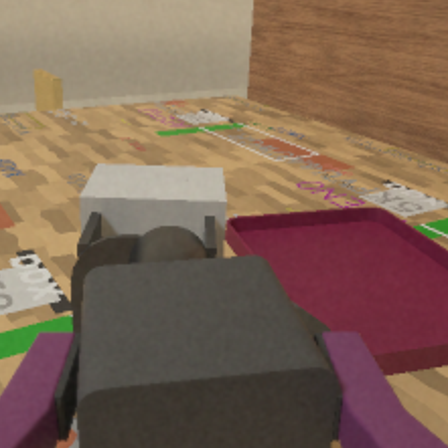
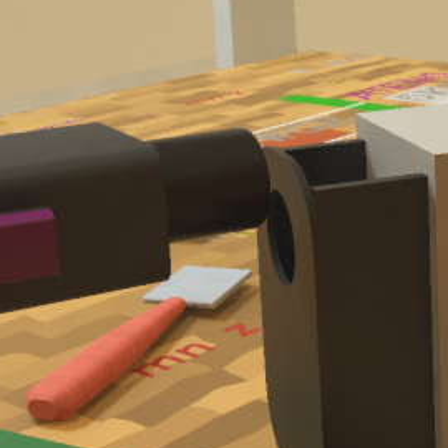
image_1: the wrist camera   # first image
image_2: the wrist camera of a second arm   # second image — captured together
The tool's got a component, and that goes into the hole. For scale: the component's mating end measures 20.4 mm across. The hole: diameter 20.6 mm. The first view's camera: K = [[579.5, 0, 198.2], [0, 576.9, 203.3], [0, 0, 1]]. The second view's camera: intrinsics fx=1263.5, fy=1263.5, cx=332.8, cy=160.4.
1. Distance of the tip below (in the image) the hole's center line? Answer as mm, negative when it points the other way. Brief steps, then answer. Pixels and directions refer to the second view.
Tip at [250, 177], hole at [280, 238]
Gap along the axis ≈ 7.7 mm
Pushed straight in, it lands at [287, 172]
Its miss has a component of 64.0 px up in the image
Scale that way ≈ 4.89 px/mm
Offset = 64.0 / 4.89 = 13.1 mm
=> -13.1

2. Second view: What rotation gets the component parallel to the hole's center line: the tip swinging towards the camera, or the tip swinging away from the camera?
towards

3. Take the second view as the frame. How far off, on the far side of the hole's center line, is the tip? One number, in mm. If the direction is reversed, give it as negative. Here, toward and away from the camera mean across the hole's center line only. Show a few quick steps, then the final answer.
The second view: tip at [250, 177], hole at [280, 238]
The first view: tip at [167, 259], hole at [140, 296]
Let g be the gap along the axis, d the offset away from the second view's camera, and s the offset downward in the second view
s ≈ -13.1 mm
In the second view it looks 4.3 mm out along the axis: 0.97 g + 0.26 d + 0.01 s = 4.3
In the first view it looks 5.2 mm across the axis (right is positive): -0.91 d + 0.42 s = 5.2
Solving: g = 7.7 mm, d = -11.8 mm
=> -11.8

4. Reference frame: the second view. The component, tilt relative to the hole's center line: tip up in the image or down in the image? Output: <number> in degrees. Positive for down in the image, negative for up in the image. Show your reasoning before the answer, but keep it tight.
Tip at [250, 177]
30 mm back along its center line: [104, 201]
If it were straight, that would be at [98, 196]
The difference has a component of 6.5 px down in the image
At about 5.28 px/mm, that's 6.5 / 5.28 = 1.2 mm
Its back end leans asin(1.2 / 30) = 2° that way, so its tip points up in the image
=> -2
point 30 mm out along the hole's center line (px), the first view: [128, 362]
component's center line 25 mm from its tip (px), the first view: [179, 310]
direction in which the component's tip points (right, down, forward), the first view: [-0.15, -0.36, 0.92]
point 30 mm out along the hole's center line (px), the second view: [137, 258]
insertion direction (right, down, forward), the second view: [0.95, -0.12, 0.30]
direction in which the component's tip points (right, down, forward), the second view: [0.88, -0.15, 0.44]
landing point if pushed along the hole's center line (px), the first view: [169, 246]
